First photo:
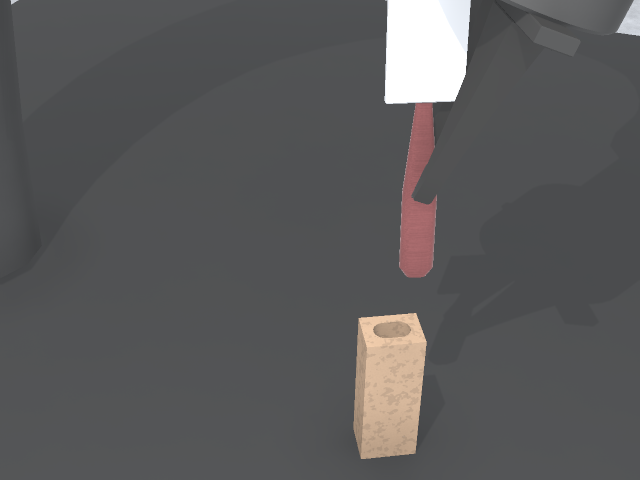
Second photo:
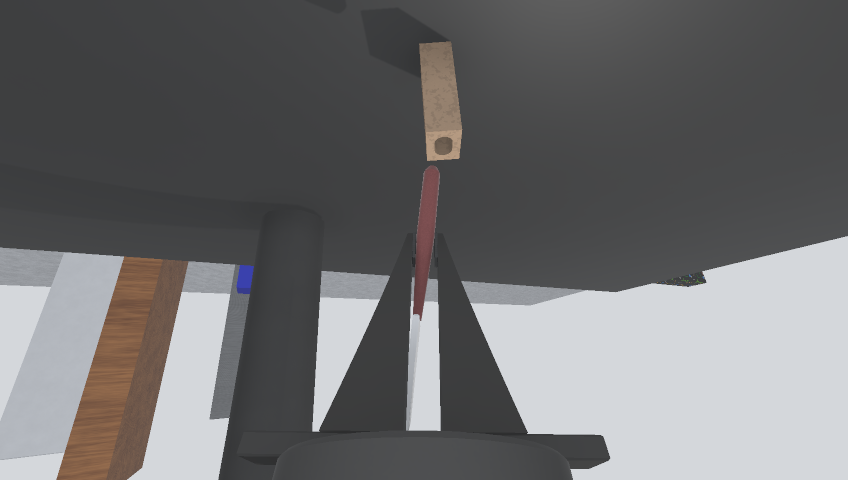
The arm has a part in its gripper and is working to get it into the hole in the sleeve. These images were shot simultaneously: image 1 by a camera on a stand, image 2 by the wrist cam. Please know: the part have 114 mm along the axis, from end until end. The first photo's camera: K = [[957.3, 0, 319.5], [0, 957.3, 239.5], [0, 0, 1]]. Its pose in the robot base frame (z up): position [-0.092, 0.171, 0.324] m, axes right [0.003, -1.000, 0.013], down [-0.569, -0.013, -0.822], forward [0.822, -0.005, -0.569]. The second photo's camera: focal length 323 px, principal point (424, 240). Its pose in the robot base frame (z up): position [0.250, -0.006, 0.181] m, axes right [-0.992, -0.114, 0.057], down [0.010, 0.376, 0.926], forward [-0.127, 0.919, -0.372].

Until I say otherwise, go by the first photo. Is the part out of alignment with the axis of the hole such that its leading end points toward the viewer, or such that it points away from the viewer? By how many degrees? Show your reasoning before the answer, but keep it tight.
If it were straight, the part would be seen about 54° from end-on
It's seen about 62° from end-on
Its back end leans 62 - 54 = 8° away from the viewer, so its leading end points toward the viewer
=> Toward, 8°

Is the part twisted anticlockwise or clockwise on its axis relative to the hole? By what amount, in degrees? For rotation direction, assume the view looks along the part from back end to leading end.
Clockwise, 2°

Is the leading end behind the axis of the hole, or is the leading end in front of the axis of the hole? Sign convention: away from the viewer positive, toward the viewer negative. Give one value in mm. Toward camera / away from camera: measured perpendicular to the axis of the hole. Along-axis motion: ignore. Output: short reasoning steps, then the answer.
The first photo: leading end at (415, 274), hole at (392, 329)
The second photo: leading end at (432, 170), hole at (443, 146)
Let g be the gap along the axis, d the offset away from the first photo's camera, and s the offset to the right in the first photo
s ≈ 7.9 mm
In the first photo it looks 23.3 mm out along the axis: 0.77 g + 0.64 d - 0.01 s = 23.3
In the second photo it looks -6.7 mm across the axis (right is positive): -0.94 d + 0.34 s = -6.7
Solving: g = 22.1 mm, d = 10.0 mm
=> +10.0

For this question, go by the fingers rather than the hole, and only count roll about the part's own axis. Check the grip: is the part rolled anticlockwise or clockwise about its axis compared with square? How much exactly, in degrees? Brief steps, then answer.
Across its leading end, its midline runs from (405, 275) to (425, 274)
Square in the fingers, that would run from (405, 275) to (425, 274)
So it's rolled about 0°
=> 0°

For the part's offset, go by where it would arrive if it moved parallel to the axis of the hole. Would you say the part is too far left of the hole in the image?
No

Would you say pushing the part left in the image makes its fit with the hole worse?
No

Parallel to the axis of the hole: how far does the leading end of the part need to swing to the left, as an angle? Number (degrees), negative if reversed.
+2

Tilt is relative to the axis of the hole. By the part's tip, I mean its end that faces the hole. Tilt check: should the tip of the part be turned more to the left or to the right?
left
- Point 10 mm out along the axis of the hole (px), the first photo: (393, 311)
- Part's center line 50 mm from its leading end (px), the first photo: (421, 161)
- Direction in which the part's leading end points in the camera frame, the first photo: [0.00, 0.90, 0.44]
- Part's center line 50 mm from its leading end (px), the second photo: (422, 265)
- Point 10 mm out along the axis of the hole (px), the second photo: (444, 161)
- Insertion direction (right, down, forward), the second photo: [-0.06, -0.93, 0.37]
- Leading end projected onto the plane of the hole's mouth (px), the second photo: (429, 134)
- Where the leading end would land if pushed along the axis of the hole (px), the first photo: (411, 316)
